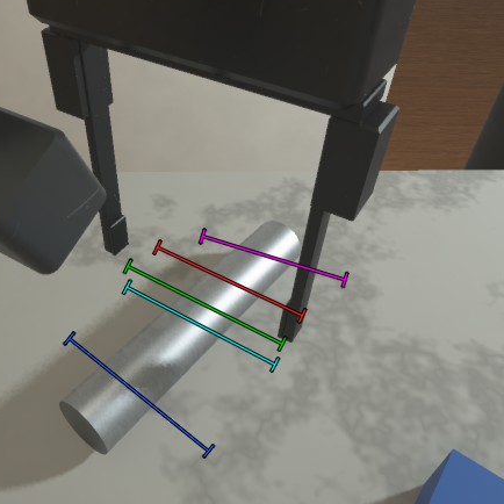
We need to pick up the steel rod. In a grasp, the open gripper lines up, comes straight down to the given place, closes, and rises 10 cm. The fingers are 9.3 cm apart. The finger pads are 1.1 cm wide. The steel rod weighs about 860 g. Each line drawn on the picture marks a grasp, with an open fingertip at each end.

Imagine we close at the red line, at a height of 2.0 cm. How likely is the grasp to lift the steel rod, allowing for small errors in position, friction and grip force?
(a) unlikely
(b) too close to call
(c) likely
a
